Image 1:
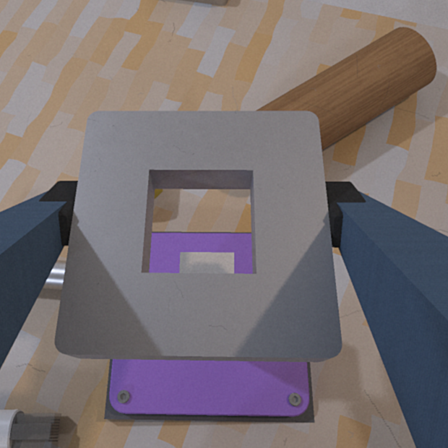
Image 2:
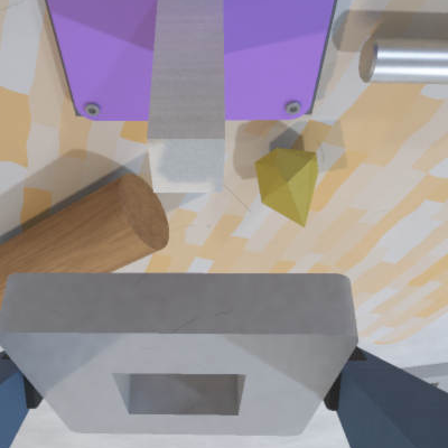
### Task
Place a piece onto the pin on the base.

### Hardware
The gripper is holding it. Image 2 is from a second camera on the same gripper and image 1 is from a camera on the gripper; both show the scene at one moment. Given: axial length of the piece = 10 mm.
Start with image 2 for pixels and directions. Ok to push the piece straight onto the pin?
Yes. It's lined up and straight, so slide it straight on.
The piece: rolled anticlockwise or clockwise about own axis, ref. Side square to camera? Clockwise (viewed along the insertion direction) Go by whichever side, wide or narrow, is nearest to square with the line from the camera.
Anticlockwise
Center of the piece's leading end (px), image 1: [201, 234]
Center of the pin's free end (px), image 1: [206, 279]
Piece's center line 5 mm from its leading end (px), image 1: [200, 227]
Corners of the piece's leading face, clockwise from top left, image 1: [98, 133], [309, 134], [331, 362], [68, 358]
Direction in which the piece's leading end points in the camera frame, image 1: [0.02, 0.44, 0.90]
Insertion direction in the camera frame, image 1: [0.02, 0.44, 0.90]
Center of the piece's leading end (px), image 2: [182, 345]
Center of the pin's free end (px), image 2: [187, 167]
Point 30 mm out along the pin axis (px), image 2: [183, 282]
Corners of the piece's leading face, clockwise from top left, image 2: [2, 271], [354, 272], [297, 393], [77, 391]
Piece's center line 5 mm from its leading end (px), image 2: [181, 371]
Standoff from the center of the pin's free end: 44.4 mm
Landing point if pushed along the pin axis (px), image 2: [187, 164]
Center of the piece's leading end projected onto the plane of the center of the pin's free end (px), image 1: [206, 282]
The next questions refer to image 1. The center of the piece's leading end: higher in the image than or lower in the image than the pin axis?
Lower
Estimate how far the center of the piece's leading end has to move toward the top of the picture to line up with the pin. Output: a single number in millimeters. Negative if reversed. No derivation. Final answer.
+1.0
